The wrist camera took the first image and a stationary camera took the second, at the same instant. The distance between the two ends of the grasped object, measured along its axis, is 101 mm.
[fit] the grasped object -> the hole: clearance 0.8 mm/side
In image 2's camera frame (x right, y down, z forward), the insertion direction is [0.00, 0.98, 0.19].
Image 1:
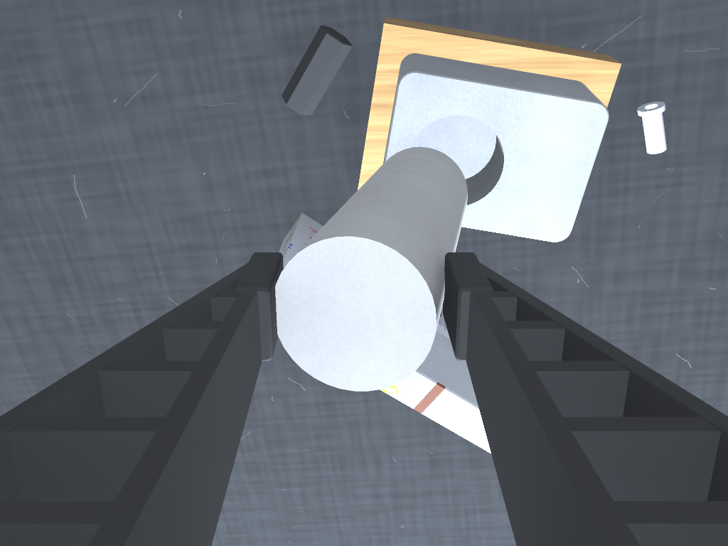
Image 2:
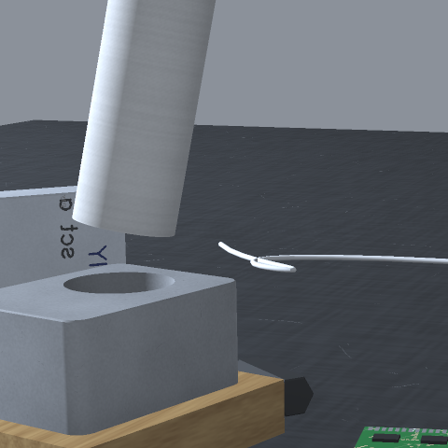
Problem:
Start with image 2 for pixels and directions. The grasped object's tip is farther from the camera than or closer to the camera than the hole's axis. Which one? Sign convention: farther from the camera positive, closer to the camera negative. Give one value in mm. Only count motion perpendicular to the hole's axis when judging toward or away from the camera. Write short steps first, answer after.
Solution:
Image 2: tip at (123, 225), hole at (119, 282)
Image 1: tip at (419, 194), hole at (455, 162)
Let g be the gap along the axis, d the offset away from image 2's camera, and s the offset to the right in image 2
s ≈ 1.8 mm
In image 2 it looks 16.7 mm out along the axis: 0.98 g + 0.19 d = 16.7
In image 1 it looks -12.7 mm across the axis (right is positive): -0.92 d - 0.39 s = -12.7
Solving: g = 14.5 mm, d = 13.0 mm
Answer: 13.0
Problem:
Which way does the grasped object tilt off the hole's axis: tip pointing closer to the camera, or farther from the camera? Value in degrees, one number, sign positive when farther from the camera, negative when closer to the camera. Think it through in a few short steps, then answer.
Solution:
If it were straight, the grasped object would be seen about 81° from end-on
It's seen about 82° from end-on
Its tail end leans 82 - 81 = 1° farther from the camera, so its tip points closer to the camera
Answer: -1
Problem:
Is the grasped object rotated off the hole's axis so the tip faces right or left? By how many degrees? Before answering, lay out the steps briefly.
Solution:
Tip at (123, 225)
50 mm back along its center line: (152, 58)
If it were straight, that would be at (118, 55)
The difference has a component of 34.1 px right
At about 3.47 px/mm, that's 34.1 / 3.47 = 9.8 mm
Its tail end leans asin(9.8 / 50) = 11° that way, so its tip points left
Answer: 11 deg left
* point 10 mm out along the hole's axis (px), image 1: (457, 172)
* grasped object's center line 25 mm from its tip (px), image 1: (409, 213)
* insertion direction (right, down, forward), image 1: [0.07, -0.47, 0.88]
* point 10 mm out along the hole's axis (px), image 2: (118, 248)
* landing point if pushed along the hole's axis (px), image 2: (125, 273)
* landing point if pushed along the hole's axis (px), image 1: (419, 178)
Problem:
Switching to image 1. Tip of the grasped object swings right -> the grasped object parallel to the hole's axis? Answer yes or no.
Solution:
no
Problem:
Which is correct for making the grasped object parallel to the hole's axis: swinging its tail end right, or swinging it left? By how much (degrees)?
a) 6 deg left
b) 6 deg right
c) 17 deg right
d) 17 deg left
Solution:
b
